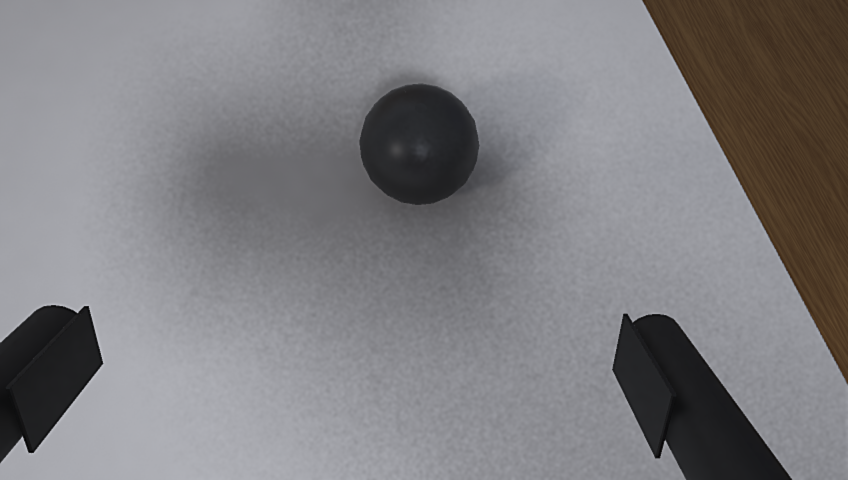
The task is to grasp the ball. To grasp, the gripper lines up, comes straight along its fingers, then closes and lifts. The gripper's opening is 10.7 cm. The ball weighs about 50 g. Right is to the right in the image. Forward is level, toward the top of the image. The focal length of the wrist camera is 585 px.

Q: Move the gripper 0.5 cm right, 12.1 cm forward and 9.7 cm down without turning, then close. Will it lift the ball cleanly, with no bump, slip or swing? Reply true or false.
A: true

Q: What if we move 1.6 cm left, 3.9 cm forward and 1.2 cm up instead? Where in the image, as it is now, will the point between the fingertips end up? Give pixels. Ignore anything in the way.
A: [287, 145]

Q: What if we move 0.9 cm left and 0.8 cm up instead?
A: [312, 327]
